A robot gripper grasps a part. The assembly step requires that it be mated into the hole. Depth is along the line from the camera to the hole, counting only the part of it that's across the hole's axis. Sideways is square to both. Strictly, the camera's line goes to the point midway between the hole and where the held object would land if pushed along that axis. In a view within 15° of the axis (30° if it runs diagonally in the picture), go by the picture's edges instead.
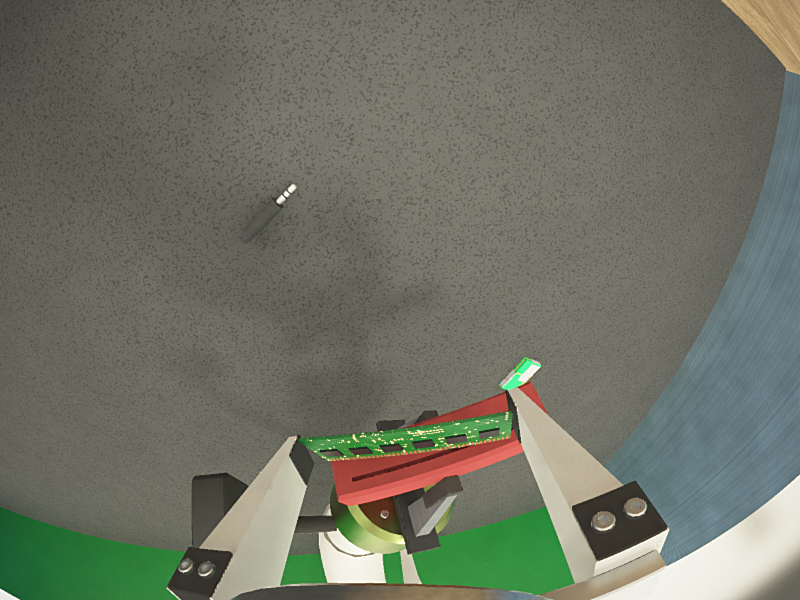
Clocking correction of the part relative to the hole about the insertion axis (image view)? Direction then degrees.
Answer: CCW 11 deg
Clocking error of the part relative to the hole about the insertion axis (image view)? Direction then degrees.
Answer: CW 11 deg
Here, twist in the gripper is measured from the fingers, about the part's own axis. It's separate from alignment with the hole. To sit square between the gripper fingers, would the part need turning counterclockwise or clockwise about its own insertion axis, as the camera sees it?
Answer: Counterclockwise
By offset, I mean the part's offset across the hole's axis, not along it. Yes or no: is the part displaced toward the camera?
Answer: No
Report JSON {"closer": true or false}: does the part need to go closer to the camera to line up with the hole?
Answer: {"closer": true}
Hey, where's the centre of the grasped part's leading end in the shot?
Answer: x=415, y=451
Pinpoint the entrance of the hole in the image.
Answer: x=440, y=454
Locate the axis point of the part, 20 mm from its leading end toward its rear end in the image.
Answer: x=405, y=438
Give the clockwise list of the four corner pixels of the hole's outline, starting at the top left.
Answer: x=354, y=476, x=525, y=419, x=527, y=424, x=355, y=481
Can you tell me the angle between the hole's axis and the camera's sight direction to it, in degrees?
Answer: 18
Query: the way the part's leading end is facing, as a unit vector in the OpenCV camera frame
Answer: [0.24, 0.64, 0.73]
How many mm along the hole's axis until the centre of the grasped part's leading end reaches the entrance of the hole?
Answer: 2.4 mm
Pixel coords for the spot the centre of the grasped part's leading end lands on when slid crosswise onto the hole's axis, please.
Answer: x=440, y=452
